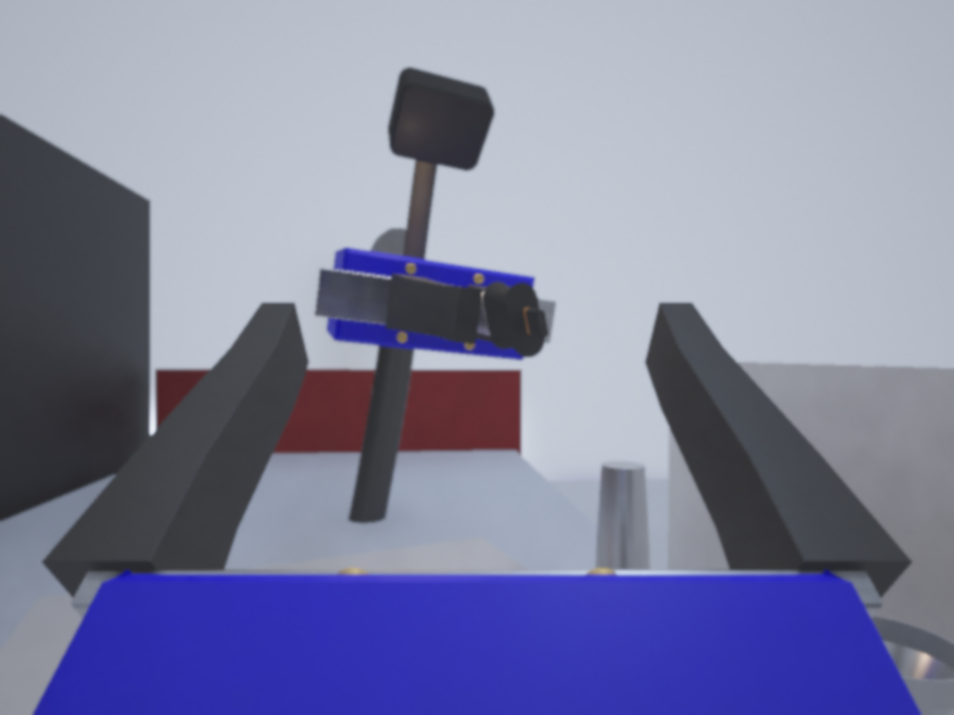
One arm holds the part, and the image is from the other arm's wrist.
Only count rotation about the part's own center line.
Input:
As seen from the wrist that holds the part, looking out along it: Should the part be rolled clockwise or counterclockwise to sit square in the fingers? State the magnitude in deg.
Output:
Counterclockwise, 20°
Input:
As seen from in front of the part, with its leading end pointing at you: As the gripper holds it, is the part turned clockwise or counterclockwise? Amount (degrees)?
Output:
Counterclockwise, 20°
